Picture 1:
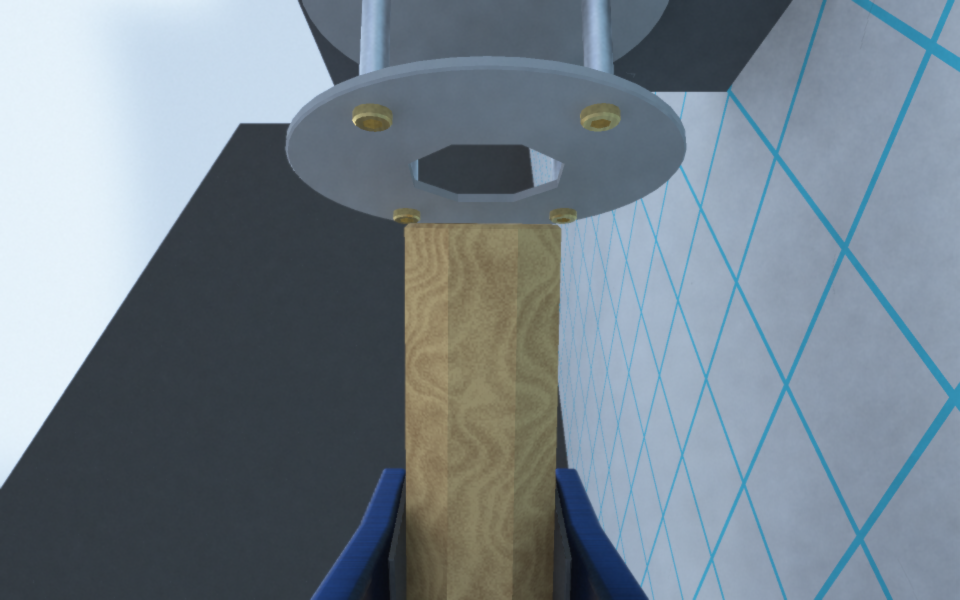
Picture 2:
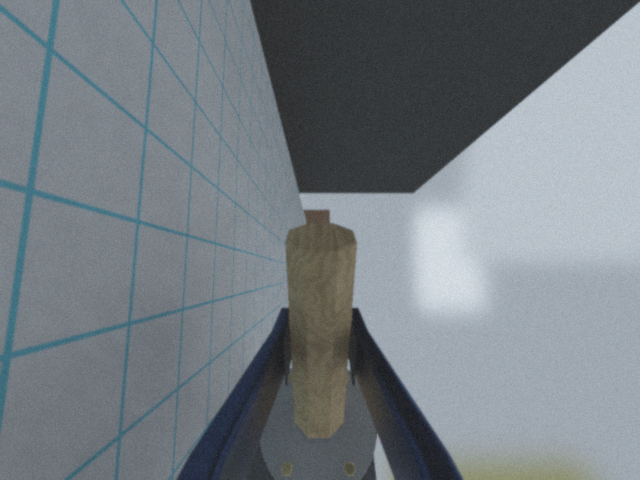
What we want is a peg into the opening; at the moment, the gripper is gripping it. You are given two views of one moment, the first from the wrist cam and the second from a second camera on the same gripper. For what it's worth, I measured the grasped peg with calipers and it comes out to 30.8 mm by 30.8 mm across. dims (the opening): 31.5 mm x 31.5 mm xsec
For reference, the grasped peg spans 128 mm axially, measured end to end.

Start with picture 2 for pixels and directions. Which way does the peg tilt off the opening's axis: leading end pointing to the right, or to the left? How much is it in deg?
left, 1 degree

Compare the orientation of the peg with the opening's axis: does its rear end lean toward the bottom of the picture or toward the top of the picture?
up

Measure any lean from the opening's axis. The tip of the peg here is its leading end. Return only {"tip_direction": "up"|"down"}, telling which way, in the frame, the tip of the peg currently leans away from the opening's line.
{"tip_direction": "down"}
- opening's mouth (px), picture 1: (486, 176)
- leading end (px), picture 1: (483, 223)
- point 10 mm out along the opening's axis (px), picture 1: (486, 221)
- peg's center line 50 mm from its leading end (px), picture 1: (480, 457)
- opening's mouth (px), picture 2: (318, 415)
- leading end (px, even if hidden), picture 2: (319, 412)
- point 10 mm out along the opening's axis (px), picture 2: (318, 411)
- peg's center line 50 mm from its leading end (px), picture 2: (319, 358)
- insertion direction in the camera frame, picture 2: [0.00, 0.72, 0.69]
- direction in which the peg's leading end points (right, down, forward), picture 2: [-0.01, 0.90, 0.43]
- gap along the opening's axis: 10.8 mm
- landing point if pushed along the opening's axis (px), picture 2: (319, 416)
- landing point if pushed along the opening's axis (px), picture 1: (483, 174)

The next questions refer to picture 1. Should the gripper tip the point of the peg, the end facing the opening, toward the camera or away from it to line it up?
Away from it

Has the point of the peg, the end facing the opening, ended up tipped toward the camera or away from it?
Toward the camera
